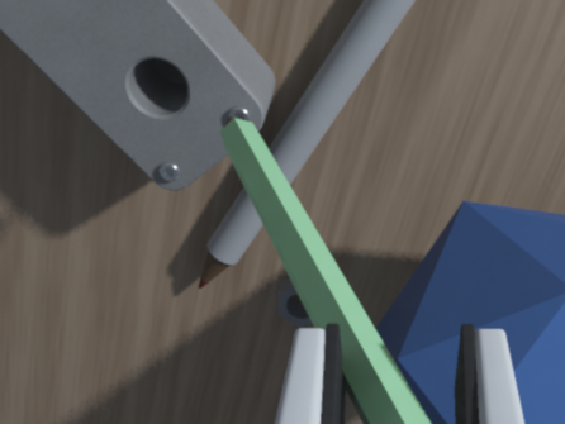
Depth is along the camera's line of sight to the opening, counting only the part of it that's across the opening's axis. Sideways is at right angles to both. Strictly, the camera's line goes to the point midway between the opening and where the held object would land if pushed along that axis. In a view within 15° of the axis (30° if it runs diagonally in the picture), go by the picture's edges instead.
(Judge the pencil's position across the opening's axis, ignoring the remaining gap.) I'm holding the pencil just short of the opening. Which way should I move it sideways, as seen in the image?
Left.
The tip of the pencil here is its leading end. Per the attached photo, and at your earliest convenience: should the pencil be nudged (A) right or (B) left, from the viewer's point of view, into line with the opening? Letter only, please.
B
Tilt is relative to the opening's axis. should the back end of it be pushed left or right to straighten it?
left
